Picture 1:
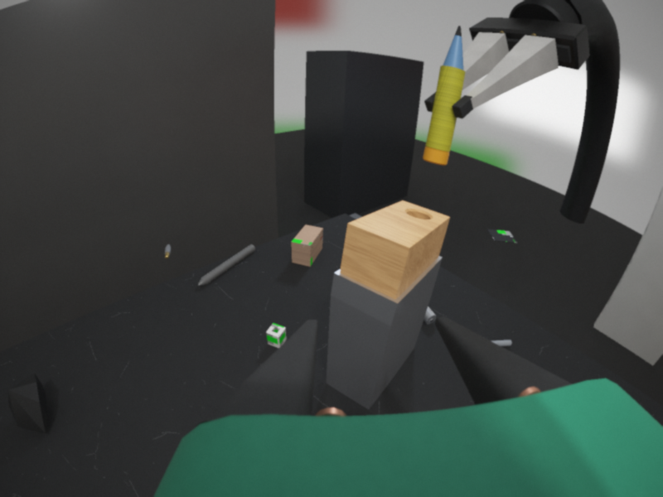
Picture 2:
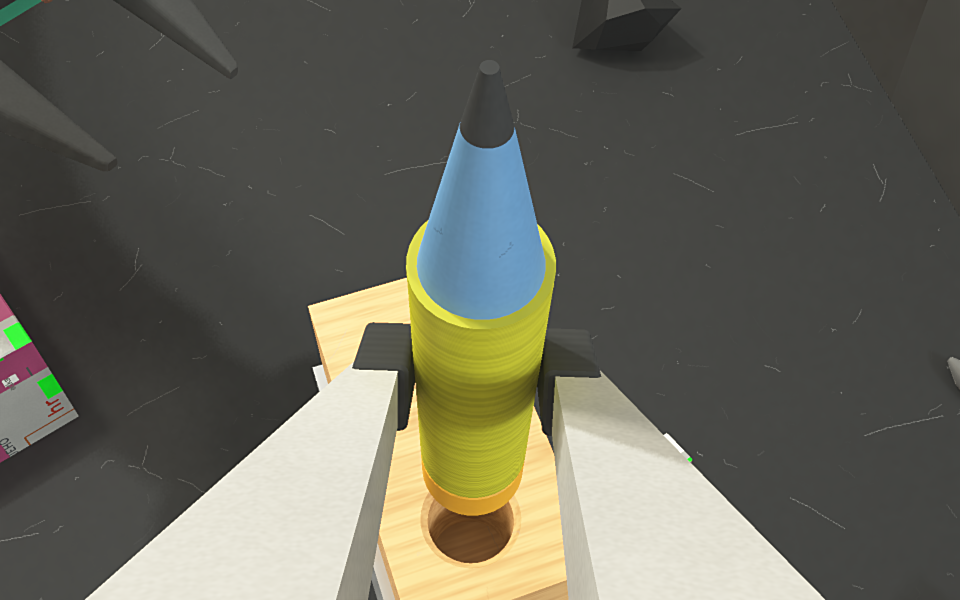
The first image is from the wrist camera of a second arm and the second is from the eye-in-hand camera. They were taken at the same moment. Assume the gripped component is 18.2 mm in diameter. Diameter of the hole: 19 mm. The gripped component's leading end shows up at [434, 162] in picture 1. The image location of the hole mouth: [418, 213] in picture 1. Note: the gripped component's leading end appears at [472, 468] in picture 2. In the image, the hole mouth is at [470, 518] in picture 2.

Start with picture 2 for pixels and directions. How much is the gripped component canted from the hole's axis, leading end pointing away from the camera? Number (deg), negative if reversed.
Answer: 1
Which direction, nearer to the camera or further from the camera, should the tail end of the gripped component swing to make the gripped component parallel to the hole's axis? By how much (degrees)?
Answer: 1° further
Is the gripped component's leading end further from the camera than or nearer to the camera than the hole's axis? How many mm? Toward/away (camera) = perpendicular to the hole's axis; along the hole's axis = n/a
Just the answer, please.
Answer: 4.6 mm nearer
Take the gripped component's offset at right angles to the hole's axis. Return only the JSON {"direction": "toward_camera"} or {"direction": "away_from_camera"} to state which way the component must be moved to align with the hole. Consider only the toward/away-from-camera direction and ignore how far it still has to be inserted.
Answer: {"direction": "away_from_camera"}
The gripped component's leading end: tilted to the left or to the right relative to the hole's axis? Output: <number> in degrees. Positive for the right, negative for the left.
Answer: 0
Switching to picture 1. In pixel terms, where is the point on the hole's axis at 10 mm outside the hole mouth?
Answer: [421, 201]
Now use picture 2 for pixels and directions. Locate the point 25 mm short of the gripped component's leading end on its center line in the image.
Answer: [474, 413]
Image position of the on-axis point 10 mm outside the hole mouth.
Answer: [471, 502]
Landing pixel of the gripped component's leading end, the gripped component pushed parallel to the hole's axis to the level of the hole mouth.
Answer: [470, 538]
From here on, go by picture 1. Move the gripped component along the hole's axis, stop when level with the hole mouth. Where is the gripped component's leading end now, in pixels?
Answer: [422, 213]
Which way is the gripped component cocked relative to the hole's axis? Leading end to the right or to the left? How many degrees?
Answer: 1° left
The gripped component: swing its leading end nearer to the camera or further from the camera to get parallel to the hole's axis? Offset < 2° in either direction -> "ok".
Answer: ok
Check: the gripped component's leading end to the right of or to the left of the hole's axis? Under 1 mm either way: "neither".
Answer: Right
